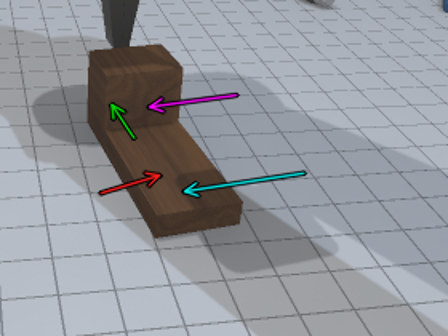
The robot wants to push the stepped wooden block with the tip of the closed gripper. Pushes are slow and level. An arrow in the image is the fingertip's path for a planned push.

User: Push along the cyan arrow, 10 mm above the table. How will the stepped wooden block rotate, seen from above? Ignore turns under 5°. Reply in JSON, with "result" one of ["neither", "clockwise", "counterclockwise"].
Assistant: {"result": "clockwise"}
